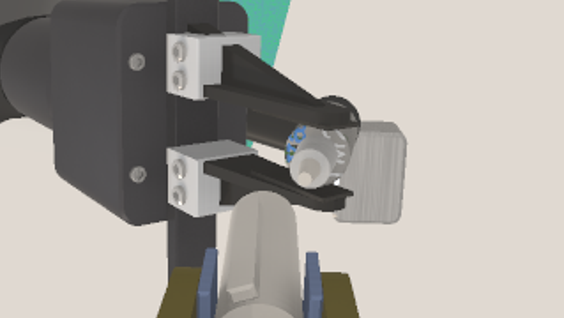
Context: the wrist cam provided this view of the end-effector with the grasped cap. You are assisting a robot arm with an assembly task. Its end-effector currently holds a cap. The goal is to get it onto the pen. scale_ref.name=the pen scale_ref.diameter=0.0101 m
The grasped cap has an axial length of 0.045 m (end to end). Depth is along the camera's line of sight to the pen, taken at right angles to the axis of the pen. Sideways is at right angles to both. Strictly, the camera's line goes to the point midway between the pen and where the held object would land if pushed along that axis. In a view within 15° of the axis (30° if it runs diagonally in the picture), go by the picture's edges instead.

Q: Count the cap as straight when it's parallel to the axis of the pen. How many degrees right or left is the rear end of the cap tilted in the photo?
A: 11° right.
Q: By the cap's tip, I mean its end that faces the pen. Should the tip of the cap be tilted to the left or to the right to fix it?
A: The tip should be tilted to the right.
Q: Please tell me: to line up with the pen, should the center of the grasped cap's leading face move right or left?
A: Right
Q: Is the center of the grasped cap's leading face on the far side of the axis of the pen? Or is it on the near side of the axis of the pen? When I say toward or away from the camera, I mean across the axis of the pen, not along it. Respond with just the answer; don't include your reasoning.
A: Far side
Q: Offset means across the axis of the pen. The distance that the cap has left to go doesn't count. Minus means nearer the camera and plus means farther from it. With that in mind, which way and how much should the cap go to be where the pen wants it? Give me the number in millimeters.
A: -8.0 mm
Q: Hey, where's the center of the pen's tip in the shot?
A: (304, 179)
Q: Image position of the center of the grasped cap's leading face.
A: (263, 221)
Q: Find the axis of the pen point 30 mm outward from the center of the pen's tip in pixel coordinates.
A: (279, 227)
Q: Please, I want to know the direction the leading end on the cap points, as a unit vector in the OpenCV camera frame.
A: [0.09, -0.27, 0.96]
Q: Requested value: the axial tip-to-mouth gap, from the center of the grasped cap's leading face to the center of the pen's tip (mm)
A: 11.9 mm
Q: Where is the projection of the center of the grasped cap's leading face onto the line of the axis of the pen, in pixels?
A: (296, 196)
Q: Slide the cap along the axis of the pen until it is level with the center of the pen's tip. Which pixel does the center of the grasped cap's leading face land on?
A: (274, 202)
